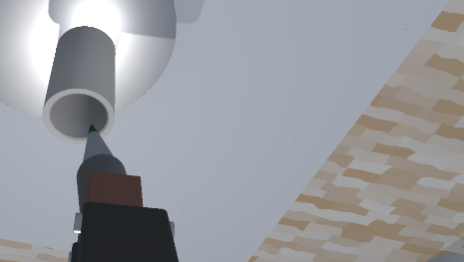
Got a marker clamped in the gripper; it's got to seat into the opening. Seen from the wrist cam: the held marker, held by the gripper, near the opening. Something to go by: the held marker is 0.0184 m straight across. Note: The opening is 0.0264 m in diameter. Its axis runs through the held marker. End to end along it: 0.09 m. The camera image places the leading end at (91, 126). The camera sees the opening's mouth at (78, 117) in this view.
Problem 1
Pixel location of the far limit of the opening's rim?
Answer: (76, 139)
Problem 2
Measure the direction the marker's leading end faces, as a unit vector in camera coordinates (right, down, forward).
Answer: [-0.15, -0.31, 0.94]
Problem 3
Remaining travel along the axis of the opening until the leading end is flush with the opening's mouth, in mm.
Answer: 1.9 mm
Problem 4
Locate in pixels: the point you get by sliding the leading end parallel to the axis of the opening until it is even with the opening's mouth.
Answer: (92, 123)
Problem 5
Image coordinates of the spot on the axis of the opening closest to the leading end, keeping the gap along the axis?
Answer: (78, 120)
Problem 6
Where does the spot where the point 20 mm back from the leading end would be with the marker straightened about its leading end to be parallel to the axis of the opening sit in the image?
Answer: (89, 157)
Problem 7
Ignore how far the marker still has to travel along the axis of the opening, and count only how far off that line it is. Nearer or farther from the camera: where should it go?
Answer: nearer
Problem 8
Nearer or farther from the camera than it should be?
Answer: farther
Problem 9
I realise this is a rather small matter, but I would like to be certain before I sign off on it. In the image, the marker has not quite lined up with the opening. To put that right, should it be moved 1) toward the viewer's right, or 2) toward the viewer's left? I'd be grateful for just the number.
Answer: 2
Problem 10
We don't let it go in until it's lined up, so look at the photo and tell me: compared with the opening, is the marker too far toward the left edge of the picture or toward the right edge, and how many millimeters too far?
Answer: Toward the right edge, 6.4 mm
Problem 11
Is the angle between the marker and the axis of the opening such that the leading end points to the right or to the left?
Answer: Left
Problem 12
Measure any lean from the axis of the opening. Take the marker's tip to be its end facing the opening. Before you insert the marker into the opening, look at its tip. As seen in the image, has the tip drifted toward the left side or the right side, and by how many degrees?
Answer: The left side, 6 degrees
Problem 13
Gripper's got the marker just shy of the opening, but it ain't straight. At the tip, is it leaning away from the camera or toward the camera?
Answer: Away
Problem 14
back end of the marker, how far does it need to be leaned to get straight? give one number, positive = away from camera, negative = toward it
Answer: +16°
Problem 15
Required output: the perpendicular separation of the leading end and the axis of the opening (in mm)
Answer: 7.0
